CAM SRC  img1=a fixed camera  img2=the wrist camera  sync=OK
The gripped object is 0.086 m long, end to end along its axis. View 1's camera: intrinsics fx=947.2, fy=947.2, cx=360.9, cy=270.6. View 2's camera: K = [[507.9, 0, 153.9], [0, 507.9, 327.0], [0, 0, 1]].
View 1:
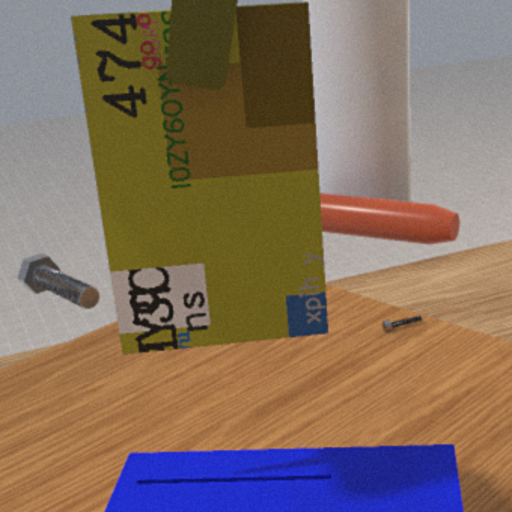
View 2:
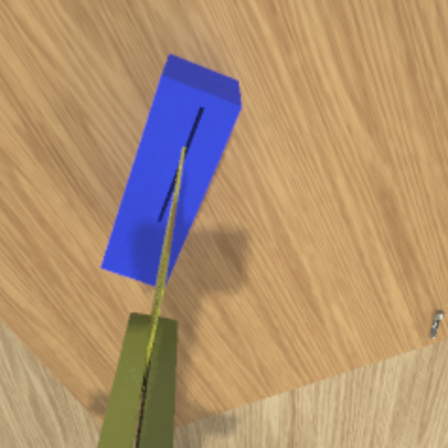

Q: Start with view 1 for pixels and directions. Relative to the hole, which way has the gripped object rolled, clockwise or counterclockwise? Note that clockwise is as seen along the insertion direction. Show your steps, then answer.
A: Across its tip, its midline runs from (128, 353) to (323, 333)
Matched to the hole, that would run from (130, 346) to (323, 340)
So it's rolled about 9° counterclockwise
So: counterclockwise
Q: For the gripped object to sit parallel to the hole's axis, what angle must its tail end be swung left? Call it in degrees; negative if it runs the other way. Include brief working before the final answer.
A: Tip at (226, 343)
50 mm back along its center line: (207, 160)
If it were straight, that would be at (207, 160)
The difference has a component of 0.0 px left
At about 4.14 px/mm, that's 0.0 / 4.14 = 0.0 mm
Its tail end leans asin(0.0 / 50) = 0° that way
So: 0
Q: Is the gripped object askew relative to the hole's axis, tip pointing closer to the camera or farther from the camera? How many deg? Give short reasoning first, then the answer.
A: If it were straight, the gripped object would be seen about 64° from end-on
It's seen about 64° from end-on
Its tail end leans 64 - 64 = 0°
So: 0°
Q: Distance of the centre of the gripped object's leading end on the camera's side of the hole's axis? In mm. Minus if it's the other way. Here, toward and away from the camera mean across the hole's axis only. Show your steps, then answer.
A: View 1: tip at (226, 343), hole at (233, 479)
View 2: tip at (170, 216), hole at (179, 168)
Let g be the gap along the axis, d the offset away from view 1's camera, and s the offset to the right in view 1
s ≈ 2.2 mm
In view 1 it looks 35.1 mm out along the axis: 0.83 g + 0.56 d = 35.1
In view 2 it looks -0.6 mm across the axis (right is positive): 1.0 d - 0.01 s = -0.6
Solving: g = 42.7 mm, d = -0.6 mm
So: +0.6
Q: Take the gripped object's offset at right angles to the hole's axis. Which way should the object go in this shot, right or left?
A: It should go left.
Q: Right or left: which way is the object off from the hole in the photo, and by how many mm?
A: Right, 2.2 mm
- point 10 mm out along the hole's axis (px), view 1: (230, 449)
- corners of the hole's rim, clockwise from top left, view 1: (138, 480), (329, 475), (329, 479), (137, 484)
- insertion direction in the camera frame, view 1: [0.04, 0.92, 0.38]
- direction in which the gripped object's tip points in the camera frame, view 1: [0.04, 0.92, 0.38]
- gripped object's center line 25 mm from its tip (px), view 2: (164, 249)
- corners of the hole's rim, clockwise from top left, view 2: (199, 107), (204, 109), (161, 221), (157, 220)
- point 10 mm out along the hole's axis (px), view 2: (177, 177)
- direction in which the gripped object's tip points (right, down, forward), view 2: [0.10, -0.62, 0.78]
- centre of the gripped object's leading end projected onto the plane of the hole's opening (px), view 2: (177, 173)
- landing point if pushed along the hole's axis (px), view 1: (241, 479)
